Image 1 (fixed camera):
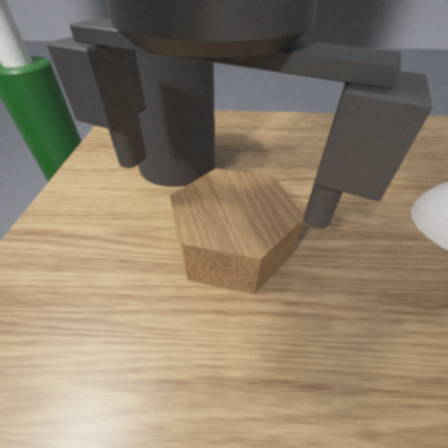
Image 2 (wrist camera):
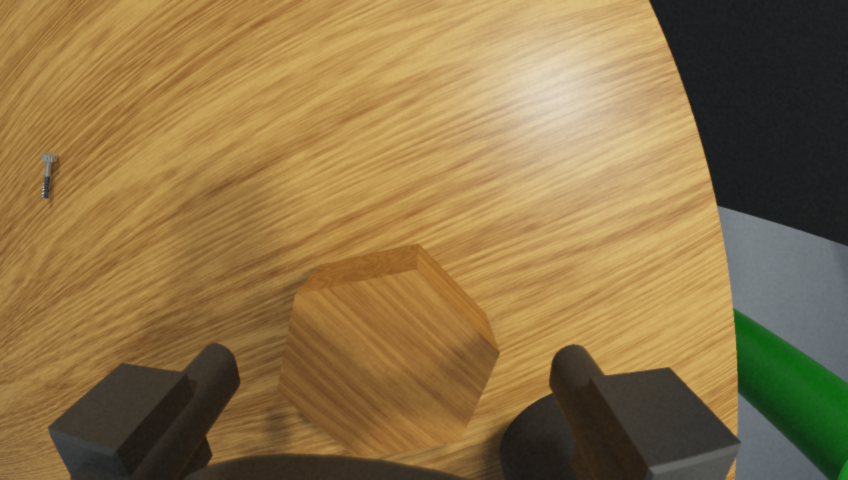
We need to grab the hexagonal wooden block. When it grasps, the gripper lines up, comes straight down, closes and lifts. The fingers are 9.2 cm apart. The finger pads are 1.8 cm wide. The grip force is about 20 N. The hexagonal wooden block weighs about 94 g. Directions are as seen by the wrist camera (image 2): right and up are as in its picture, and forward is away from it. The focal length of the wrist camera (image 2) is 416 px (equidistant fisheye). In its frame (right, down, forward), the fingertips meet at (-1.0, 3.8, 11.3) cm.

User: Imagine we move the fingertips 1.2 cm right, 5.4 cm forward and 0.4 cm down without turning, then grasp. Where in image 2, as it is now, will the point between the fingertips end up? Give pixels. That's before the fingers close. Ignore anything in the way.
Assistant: (430, 343)

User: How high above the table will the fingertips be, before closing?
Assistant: 0.7 cm

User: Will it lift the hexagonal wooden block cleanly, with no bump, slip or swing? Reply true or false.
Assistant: false

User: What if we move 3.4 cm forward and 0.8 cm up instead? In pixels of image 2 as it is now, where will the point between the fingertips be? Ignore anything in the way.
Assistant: (398, 323)

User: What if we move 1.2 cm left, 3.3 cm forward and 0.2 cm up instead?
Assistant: (364, 341)

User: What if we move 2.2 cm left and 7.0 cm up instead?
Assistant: (312, 130)

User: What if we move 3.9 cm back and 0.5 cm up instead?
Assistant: (373, 415)

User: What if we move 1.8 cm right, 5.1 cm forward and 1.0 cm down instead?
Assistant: (444, 357)

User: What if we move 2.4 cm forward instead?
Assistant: (395, 353)

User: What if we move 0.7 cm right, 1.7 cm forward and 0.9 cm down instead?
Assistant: (414, 383)
